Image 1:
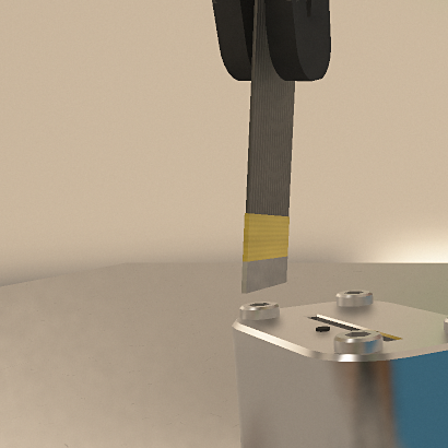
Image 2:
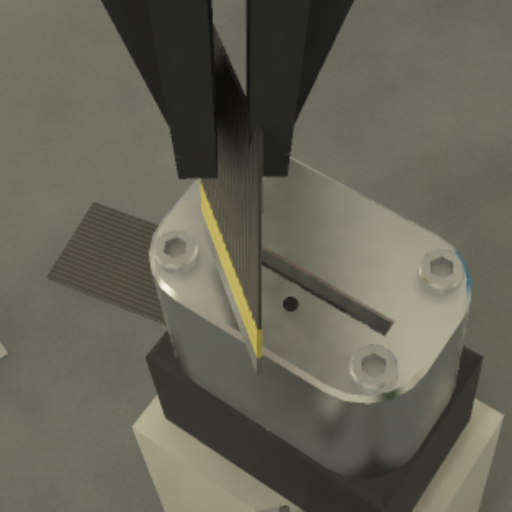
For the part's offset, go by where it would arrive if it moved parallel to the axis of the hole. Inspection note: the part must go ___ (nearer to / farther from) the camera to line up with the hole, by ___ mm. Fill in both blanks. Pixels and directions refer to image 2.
Farther from, 4.6 mm

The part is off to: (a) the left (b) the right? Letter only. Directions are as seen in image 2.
a

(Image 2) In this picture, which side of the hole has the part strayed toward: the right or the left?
It has strayed toward the left.

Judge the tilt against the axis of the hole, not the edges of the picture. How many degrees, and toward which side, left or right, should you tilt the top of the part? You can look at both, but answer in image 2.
4 degrees, left

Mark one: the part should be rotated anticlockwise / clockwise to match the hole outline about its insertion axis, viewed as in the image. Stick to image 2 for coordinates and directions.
anticlockwise

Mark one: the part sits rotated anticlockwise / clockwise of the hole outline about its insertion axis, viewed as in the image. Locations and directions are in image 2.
clockwise

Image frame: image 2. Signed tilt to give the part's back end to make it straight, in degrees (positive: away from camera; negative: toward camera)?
-6°

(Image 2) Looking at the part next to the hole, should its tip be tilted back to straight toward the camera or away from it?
Its tip should be tilted back away from the camera.

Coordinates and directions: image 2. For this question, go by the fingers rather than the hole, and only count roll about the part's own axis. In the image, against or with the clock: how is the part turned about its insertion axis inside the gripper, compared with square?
against the clock

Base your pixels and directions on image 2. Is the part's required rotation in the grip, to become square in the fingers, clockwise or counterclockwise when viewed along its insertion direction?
Clockwise

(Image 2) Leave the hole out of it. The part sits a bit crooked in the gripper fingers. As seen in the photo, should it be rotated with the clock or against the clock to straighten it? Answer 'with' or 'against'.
with
